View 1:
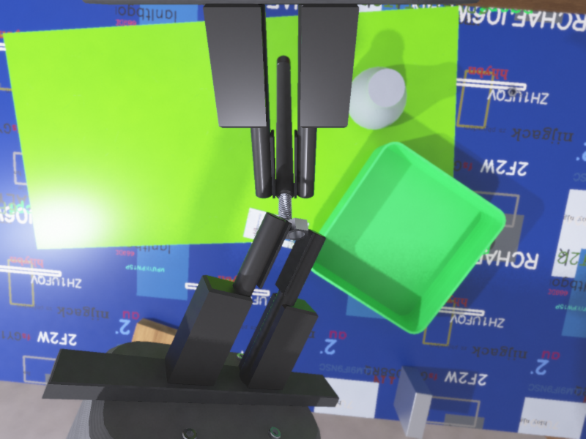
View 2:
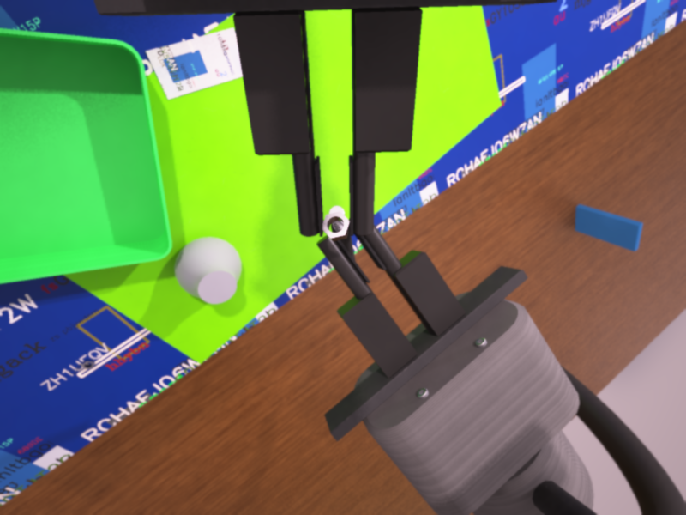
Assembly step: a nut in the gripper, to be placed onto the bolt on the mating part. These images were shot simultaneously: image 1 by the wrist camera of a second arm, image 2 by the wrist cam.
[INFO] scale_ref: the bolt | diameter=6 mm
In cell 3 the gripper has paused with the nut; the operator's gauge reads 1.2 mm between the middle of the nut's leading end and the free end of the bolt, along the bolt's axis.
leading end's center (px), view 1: x=295, y=223
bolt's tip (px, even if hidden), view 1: x=285, y=228
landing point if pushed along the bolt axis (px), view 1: x=295, y=220

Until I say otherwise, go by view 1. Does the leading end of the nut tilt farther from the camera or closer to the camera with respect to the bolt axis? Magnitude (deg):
closer, 1°

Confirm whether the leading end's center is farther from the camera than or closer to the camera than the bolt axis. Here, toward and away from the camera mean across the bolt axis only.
closer

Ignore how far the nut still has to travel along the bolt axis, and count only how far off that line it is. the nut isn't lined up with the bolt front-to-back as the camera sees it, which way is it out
forward, toward the camera
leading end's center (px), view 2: x=337, y=228
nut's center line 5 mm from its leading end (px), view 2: x=335, y=224
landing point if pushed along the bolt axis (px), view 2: x=337, y=229
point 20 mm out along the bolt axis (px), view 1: x=285, y=273
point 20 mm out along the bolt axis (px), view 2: x=331, y=190
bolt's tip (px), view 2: x=336, y=212

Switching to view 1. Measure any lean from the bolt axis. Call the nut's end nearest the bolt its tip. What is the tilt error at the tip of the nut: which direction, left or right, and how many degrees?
Left, 4°

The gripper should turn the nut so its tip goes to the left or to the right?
So the tip goes to the right.

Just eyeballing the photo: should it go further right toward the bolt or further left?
It should go further left.
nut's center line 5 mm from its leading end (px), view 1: x=296, y=234
